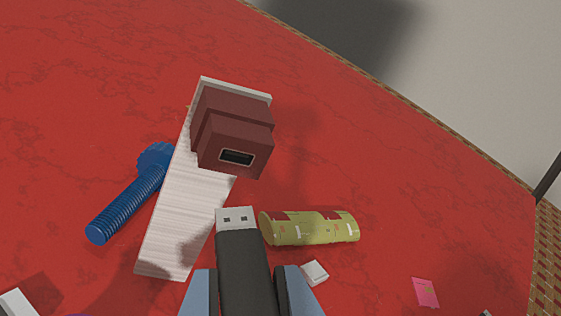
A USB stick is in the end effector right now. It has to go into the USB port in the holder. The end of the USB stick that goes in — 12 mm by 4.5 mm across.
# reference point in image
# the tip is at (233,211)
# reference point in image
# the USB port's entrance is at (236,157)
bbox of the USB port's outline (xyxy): [218, 148, 254, 165]
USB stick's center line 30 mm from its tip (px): (245,287)
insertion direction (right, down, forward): [-0.04, -0.47, 0.88]
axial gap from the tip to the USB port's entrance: 31 mm
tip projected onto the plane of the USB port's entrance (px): (224,155)
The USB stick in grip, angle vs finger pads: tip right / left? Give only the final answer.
left
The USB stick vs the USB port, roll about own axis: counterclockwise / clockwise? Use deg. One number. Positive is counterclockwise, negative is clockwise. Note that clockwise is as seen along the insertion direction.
20
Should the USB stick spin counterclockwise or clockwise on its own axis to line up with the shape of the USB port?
clockwise
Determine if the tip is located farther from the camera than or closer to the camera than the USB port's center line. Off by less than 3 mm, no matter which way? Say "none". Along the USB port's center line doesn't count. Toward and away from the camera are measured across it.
none
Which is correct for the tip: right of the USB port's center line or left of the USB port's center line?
left
